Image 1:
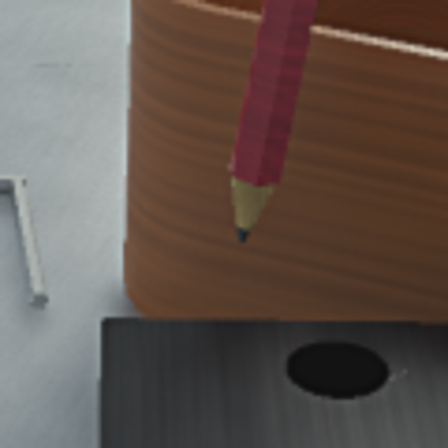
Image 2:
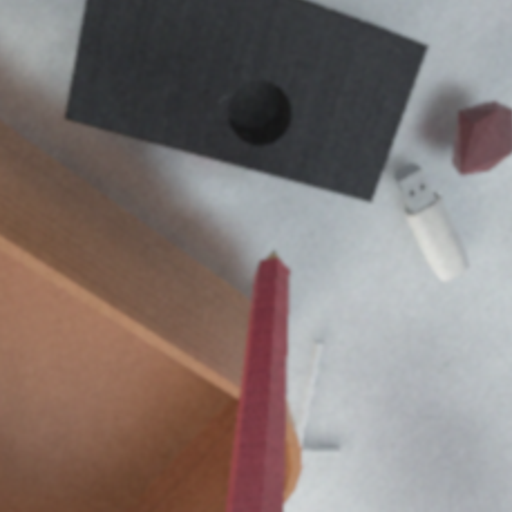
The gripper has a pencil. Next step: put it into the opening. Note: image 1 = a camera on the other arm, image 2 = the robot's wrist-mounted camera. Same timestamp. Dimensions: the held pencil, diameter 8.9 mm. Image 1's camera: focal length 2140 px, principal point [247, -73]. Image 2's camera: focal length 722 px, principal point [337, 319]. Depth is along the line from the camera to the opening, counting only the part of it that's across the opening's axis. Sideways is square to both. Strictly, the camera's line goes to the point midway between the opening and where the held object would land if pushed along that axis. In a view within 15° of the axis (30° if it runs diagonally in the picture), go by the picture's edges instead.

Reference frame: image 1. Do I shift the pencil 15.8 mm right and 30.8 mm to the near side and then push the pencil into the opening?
Not yet. Tilt the pencil's back end 7.9 degrees left and 6.5 degrees to the near side, pivoting on its leading end. Then make that move, and push it straight in.
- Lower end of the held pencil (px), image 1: [241, 242]
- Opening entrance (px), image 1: [337, 369]
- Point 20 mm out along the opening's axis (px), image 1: [345, 249]
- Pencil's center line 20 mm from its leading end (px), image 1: [264, 125]
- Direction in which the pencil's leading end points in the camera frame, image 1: [-0.19, 0.95, 0.26]
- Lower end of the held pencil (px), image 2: [273, 252]
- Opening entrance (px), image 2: [260, 113]
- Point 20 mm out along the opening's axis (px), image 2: [271, 133]
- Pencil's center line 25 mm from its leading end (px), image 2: [270, 299]
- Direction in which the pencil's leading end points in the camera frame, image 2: [-0.04, -0.51, 0.86]
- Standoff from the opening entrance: 2.6 mm
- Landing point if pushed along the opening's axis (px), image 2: [272, 248]
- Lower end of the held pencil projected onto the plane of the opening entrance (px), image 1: [240, 256]
